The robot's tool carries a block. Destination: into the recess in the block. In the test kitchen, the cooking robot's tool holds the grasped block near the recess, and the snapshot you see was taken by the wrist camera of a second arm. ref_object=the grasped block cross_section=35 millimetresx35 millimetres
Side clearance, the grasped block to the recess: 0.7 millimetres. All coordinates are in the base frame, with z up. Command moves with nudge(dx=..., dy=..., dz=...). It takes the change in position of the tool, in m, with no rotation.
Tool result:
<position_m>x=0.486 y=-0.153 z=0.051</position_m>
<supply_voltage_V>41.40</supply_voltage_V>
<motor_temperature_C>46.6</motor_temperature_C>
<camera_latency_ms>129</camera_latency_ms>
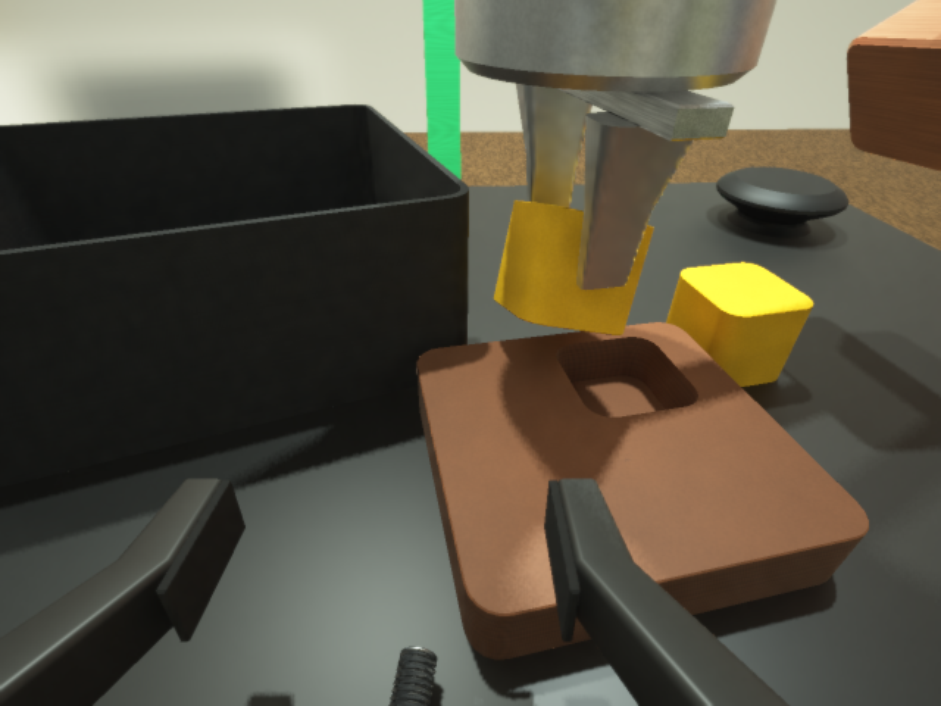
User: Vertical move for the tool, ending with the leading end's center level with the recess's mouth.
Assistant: nudge(dx=0.000, dy=0.000, dz=-0.013)
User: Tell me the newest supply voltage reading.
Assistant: 41.40 V
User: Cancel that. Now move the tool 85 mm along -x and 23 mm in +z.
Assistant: nudge(dx=-0.085, dy=0.000, dz=0.023)
